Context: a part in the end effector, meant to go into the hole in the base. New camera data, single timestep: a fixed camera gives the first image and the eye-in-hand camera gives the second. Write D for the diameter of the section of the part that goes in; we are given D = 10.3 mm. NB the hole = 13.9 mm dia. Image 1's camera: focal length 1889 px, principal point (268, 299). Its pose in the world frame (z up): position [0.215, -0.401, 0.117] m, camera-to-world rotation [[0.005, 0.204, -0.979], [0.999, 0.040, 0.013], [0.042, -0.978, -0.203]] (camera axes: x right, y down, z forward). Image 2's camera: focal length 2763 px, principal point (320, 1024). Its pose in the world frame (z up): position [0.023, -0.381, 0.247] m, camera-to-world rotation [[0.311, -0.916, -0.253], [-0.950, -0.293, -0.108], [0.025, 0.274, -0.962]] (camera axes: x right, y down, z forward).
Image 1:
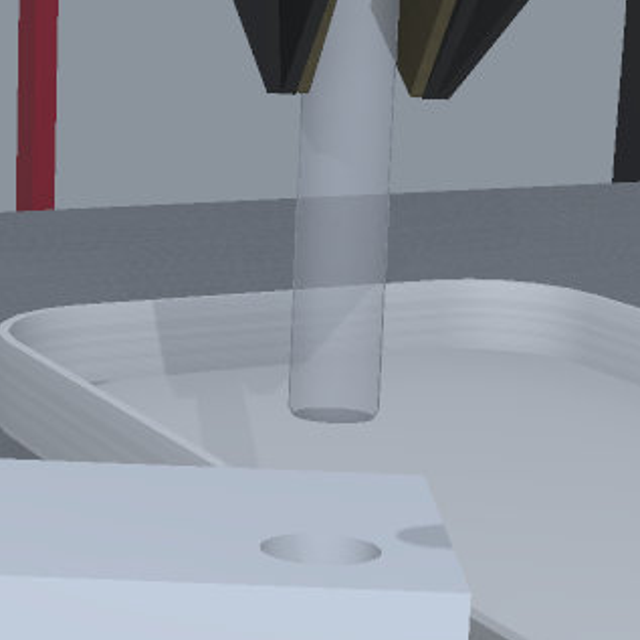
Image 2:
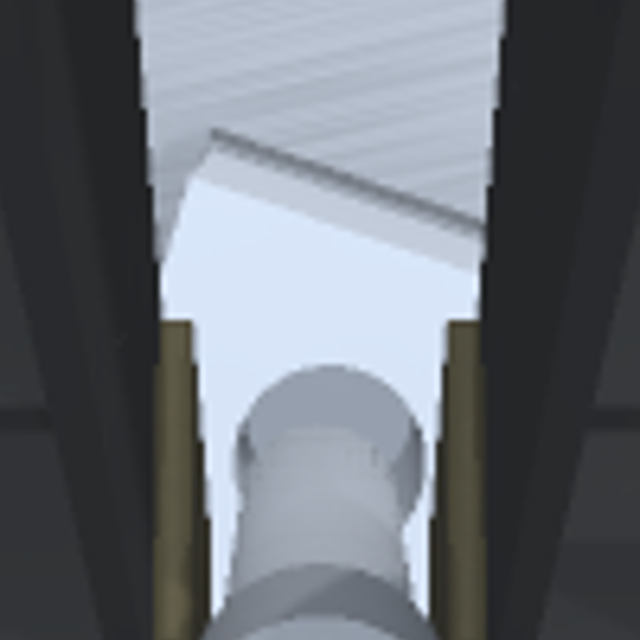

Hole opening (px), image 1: (320, 548)
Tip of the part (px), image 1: (333, 415)
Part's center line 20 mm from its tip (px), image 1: (341, 238)
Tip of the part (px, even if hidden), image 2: (319, 500)
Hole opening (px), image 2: (329, 464)
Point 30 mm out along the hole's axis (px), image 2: (332, 537)
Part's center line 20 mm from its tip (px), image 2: (319, 556)
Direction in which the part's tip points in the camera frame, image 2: [0.00, -0.34, 0.94]
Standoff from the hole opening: 15 mm
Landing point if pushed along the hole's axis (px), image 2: (318, 465)
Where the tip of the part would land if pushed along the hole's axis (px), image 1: (326, 548)

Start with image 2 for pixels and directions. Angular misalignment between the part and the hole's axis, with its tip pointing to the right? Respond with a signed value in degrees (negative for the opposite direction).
0

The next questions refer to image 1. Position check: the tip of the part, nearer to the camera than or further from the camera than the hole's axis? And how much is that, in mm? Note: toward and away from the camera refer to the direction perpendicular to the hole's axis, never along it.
0 mm

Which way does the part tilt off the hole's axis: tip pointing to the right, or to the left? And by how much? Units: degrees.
0 degrees

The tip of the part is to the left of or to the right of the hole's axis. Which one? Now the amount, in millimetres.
1 mm right

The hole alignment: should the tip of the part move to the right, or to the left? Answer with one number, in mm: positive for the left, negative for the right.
1
